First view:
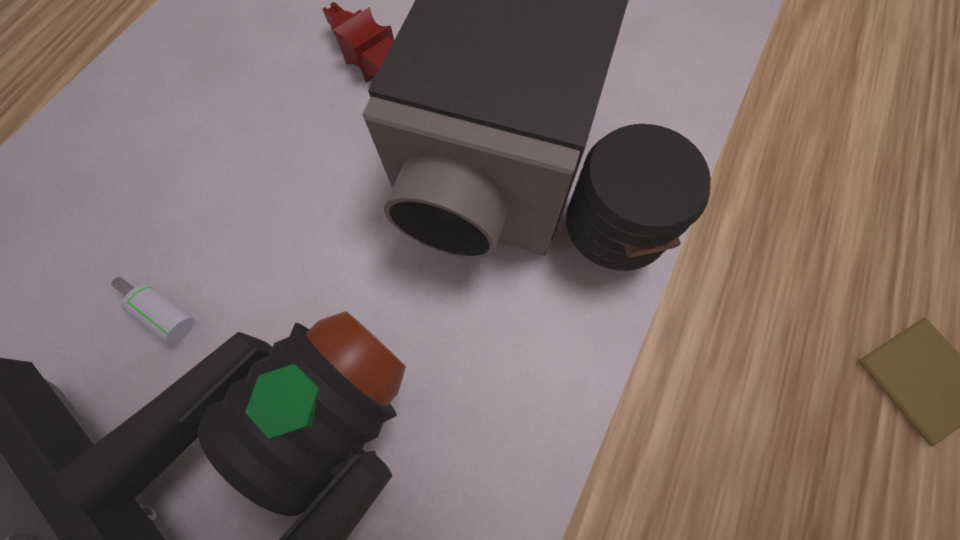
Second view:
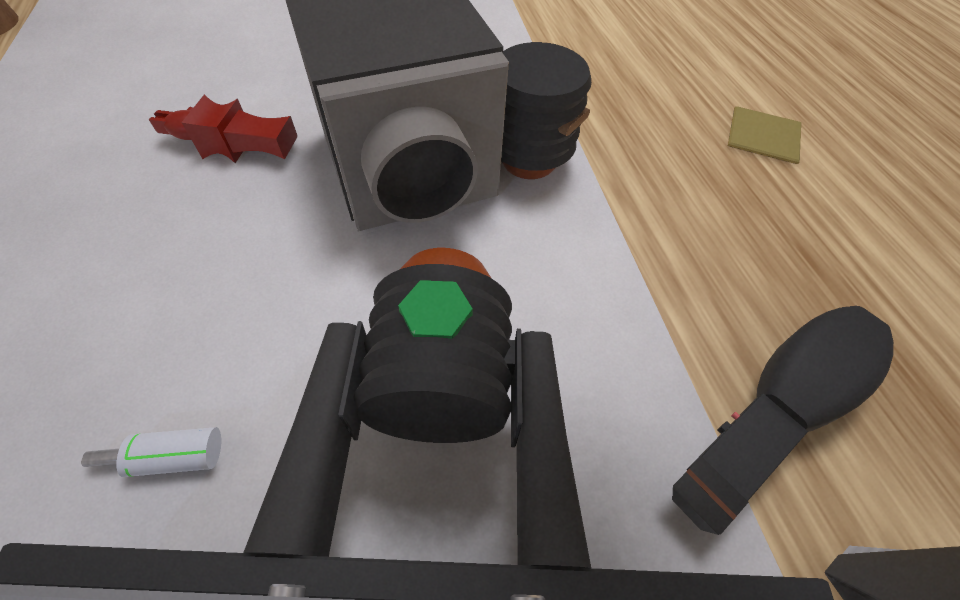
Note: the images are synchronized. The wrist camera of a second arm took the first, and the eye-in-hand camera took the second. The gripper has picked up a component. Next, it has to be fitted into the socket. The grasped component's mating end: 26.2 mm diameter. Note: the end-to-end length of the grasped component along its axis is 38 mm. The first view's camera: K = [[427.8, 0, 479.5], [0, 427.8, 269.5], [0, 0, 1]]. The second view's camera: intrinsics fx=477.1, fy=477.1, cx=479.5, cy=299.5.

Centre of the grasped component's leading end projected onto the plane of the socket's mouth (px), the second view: (409, 188)
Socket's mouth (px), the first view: (439, 231)
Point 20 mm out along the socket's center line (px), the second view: (449, 232)

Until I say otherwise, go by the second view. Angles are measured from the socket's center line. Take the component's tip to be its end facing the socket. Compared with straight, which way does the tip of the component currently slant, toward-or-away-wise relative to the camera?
Away from the camera
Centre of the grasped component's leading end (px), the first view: (376, 338)
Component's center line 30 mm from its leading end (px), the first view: (282, 436)
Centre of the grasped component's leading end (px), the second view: (446, 273)

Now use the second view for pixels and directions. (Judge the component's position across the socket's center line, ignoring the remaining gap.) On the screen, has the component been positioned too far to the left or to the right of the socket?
It has been positioned too far to the left.

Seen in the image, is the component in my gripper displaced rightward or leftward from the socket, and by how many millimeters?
Leftward, 5 mm
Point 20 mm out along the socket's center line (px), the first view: (412, 299)
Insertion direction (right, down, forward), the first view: [0.31, -0.89, 0.32]
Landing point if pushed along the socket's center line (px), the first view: (422, 227)
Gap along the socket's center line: 32 mm
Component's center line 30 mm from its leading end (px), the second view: (435, 385)
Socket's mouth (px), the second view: (426, 182)

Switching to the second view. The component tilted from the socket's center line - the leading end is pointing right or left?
Right

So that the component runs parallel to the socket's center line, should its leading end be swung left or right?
Left
